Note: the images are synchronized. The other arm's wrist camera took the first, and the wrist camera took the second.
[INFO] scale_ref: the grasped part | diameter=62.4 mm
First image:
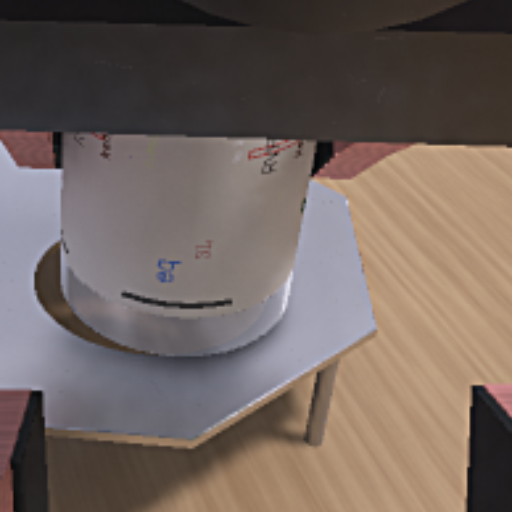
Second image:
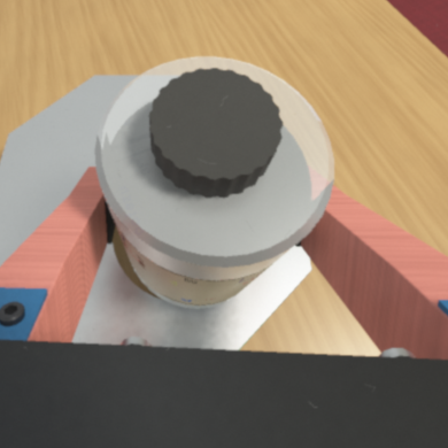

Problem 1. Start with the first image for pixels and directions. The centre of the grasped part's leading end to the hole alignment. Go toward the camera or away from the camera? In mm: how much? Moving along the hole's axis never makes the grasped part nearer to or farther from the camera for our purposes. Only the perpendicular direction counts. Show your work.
The first image: bottom at (172, 284), hole at (149, 280)
The second image: bottom at (190, 237), hole at (176, 230)
Let g be the gap along the axis, d the offset away from the first image's camera, and s the offset to the right in the first image
s ≈ 6.6 mm
In the first image it looks -0.5 mm out along the axis: 0.82 g + 0.58 d - 0.01 s = -0.5
In the second image it looks -2.6 mm out along the axis: 0.32 g + 0.95 d + 0.02 s = -2.6
Solving: g = 2.0 mm, d = -3.5 mm
Answer: 3.5 mm away
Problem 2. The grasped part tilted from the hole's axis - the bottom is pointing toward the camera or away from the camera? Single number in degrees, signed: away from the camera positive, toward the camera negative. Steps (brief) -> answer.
If it were straight, the grasped part would be seen about 55° from end-on
It's seen about 51° from end-on
Its upper end leans 55 - 51 = 4° toward the camera, so its bottom points away from the camera
Answer: +4
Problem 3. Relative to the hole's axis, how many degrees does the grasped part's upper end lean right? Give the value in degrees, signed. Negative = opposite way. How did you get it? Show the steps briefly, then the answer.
Bottom at (172, 284)
30 mm back along its center line: (181, 194)
If it were straight, that would be at (180, 191)
The difference has a component of 0.9 px right
At about 3.88 px/mm, that's 0.9 / 3.88 = 0.2 mm
Its upper end leans asin(0.2 / 30) = 0° that way
Answer: 0
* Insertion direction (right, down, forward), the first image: [0.00, 0.83, 0.55]
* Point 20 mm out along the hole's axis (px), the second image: (177, 216)
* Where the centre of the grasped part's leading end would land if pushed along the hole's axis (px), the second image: (190, 238)
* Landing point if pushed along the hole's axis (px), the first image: (172, 290)
